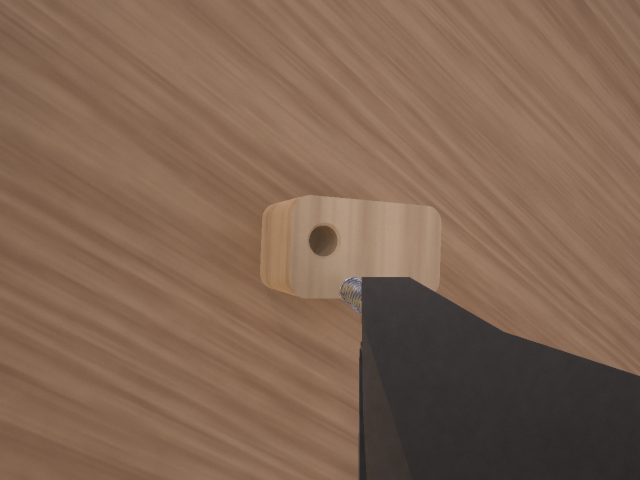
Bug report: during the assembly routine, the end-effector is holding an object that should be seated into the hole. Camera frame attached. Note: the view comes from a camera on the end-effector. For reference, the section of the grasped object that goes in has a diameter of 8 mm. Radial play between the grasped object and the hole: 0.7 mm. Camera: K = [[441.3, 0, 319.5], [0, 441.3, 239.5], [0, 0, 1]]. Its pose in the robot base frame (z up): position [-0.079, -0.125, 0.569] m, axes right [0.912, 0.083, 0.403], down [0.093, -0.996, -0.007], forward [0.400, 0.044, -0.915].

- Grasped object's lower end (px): (350, 288)
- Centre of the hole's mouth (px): (324, 240)
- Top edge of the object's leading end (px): (353, 276)
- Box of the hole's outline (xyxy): [310, 225, 338, 256]
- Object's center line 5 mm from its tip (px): (358, 295)
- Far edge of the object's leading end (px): (361, 289)
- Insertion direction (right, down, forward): [-0.40, 0.01, 0.92]
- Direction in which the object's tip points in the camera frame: [-0.42, -0.26, 0.87]
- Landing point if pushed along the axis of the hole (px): (342, 287)
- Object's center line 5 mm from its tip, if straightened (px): (358, 290)
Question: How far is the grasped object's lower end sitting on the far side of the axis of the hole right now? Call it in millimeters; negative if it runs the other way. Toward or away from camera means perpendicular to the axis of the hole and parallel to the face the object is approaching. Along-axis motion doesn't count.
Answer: 7.5
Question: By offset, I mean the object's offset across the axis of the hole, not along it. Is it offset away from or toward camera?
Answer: Away
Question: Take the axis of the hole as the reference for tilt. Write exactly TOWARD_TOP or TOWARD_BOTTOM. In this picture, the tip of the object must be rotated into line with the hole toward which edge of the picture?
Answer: TOWARD_BOTTOM
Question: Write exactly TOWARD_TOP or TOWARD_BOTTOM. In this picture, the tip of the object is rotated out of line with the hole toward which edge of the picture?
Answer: TOWARD_TOP
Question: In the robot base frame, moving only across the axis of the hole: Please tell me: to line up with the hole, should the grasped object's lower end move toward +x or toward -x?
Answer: -x
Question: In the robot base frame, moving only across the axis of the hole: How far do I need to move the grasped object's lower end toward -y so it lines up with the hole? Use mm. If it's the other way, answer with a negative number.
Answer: -13.5
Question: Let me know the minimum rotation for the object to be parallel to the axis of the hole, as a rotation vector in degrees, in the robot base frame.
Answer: [-15, -4, 0]
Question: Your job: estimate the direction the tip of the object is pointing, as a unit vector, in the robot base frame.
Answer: [-0.06, 0.26, -0.96]
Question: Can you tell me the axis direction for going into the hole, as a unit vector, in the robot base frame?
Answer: [0.00, 0.00, -1.00]
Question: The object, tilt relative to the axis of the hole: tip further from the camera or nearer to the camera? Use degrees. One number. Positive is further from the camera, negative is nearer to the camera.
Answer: -4
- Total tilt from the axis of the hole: 16 deg
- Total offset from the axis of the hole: 15.3 mm
